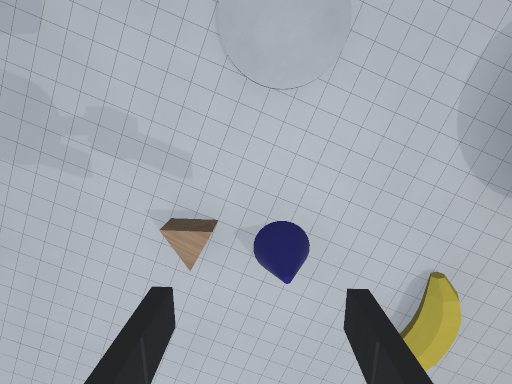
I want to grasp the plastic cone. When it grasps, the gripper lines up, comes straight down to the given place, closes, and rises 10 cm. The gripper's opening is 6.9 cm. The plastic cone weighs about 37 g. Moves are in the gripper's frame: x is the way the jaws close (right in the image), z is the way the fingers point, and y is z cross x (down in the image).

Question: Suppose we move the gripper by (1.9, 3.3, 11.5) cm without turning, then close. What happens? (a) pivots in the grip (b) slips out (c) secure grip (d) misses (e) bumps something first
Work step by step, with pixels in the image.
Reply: Open fingertips: (242, 254) and (322, 254)
Their height above the table: 1.3 cm
Way in: clear.
The fingers overlap it by 4.0 cm from their tips.
Width at the pads: 3.9 cm
Once gripped, the pads press on it about 25° from head-on.
Weight: about 37 g
Center of mass: (282, 255), 0.0 cm horizontally from the middle of where it's gripped
The pads can hold that.
Answer: c

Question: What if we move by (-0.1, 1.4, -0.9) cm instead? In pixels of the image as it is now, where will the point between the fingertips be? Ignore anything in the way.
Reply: (256, 355)

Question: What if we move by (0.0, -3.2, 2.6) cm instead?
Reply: (259, 213)

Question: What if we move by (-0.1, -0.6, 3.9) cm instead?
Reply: (257, 251)

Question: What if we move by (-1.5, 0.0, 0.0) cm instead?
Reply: (223, 307)

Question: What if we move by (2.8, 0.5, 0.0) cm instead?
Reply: (327, 319)

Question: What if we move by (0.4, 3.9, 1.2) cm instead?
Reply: (266, 362)

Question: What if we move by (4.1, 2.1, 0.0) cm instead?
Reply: (356, 353)

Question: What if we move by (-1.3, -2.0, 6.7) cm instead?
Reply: (238, 211)
